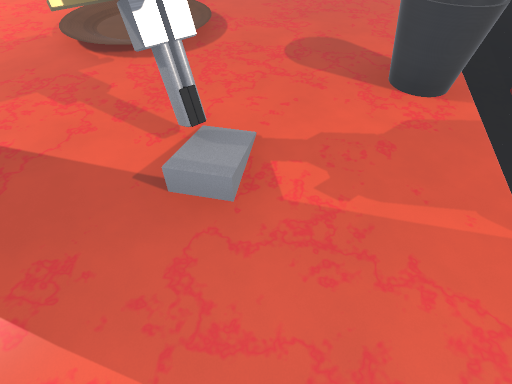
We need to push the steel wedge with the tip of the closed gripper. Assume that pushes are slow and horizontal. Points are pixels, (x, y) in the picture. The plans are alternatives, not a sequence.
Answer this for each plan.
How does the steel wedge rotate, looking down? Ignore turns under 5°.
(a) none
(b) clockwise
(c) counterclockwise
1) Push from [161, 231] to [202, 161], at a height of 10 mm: b
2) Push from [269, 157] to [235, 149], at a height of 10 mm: c
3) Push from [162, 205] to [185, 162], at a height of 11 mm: b
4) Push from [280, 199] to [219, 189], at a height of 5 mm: b
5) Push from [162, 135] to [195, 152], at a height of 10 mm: a
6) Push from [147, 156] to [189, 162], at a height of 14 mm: c
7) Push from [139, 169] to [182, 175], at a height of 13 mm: c
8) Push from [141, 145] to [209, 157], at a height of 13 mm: a
